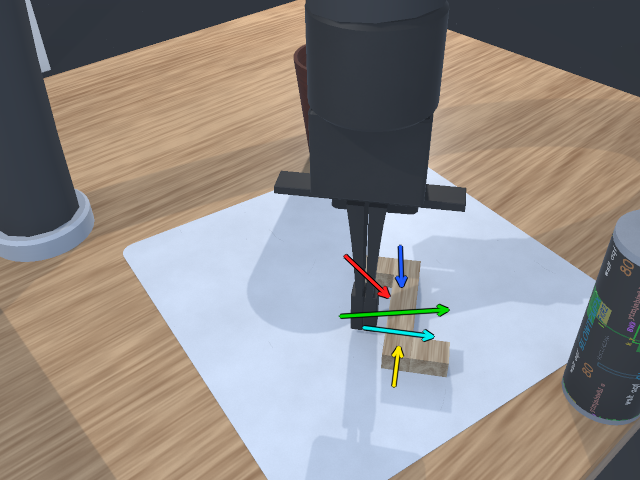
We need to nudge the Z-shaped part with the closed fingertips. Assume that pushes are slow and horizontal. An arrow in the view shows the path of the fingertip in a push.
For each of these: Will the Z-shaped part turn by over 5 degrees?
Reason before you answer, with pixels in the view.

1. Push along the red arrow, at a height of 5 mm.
Center of mass: [402, 311]
Path: [345, 256] to [387, 296]
Looking along the push, its line passes 3 mm left of the center of mass.
The fingertip meets that side 46° from head-on, so it slides along it, and the force ends up left of the center of mass.
That turns it clockwise.
Answer: Yes.
